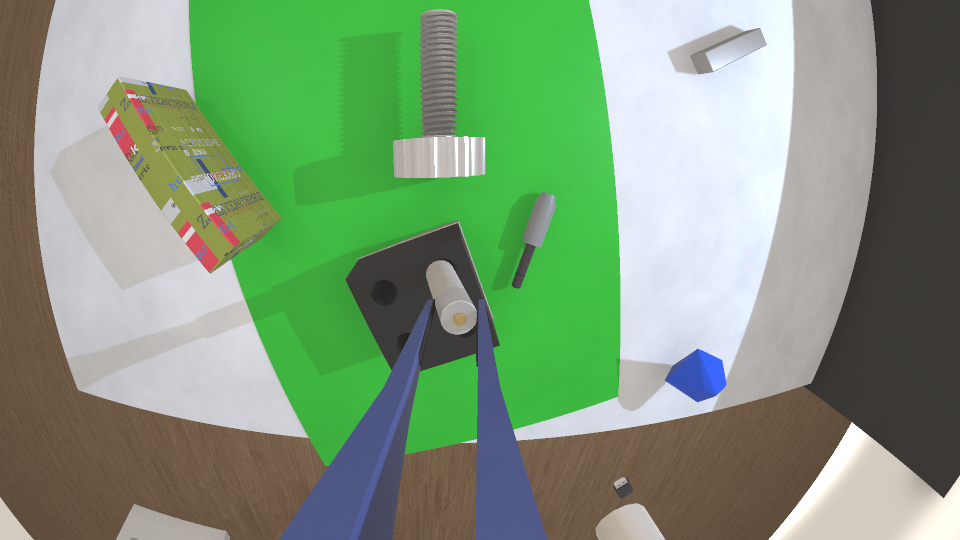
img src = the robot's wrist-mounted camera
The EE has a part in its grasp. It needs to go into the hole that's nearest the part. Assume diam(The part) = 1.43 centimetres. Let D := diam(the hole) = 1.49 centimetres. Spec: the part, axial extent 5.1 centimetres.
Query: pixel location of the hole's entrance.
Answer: (443, 272)
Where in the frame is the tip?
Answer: (440, 273)
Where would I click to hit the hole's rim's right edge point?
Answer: (457, 272)
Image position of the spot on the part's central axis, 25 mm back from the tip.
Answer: (448, 293)
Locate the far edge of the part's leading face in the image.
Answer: (440, 287)
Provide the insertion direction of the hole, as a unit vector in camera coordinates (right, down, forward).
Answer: [-0.11, -0.35, 0.93]
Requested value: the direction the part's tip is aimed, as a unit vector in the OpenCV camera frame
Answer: [-0.25, -0.34, 0.91]
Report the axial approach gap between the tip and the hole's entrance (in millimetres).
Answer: 6
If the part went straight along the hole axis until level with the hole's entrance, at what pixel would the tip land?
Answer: (440, 269)
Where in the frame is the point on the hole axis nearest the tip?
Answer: (443, 276)
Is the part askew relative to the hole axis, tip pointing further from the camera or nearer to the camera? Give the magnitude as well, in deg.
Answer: 0°
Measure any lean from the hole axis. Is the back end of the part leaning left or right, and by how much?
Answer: Right, 9°
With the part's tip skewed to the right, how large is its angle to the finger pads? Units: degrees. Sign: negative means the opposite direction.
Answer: -14
